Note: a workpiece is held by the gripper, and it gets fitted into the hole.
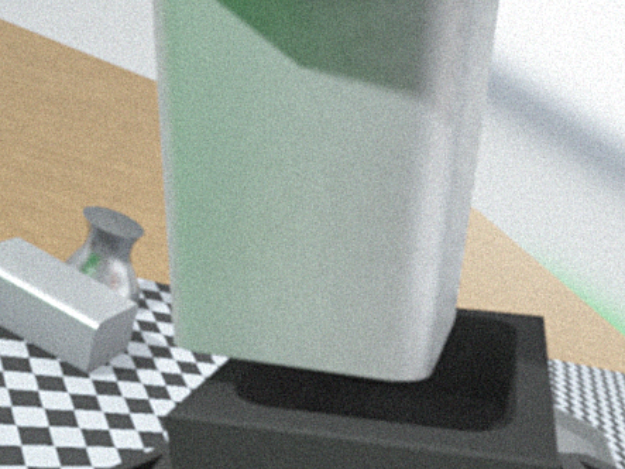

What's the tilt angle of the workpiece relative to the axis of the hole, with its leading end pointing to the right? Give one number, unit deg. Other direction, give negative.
-2.5
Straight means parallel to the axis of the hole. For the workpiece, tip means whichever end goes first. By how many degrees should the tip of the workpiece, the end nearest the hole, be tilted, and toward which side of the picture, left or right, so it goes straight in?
2.5° to the right
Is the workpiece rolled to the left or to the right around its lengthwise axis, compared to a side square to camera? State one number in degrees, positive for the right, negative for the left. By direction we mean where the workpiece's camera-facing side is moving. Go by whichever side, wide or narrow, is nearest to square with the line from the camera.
-13.9
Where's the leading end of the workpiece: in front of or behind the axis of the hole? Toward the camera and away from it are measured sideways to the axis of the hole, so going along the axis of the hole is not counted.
behind
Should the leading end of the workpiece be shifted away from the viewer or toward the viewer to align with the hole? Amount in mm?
toward, 1 mm
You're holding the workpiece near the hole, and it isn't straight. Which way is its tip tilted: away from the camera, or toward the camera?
toward
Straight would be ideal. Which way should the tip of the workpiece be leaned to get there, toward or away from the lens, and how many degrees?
Away from the lens, 4.9°
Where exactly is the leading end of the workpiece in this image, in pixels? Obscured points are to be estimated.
(334, 328)
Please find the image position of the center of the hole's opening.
(394, 353)
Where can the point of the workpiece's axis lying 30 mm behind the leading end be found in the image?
(350, 42)
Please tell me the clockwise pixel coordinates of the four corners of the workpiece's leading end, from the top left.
(159, 347), (276, 291), (456, 314), (425, 386)
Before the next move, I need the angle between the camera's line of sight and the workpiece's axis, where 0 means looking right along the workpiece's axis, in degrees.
76.9°
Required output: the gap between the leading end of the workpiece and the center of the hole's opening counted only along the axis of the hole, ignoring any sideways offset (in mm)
2 mm
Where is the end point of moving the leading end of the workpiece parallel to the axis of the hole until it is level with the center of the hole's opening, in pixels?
(334, 347)
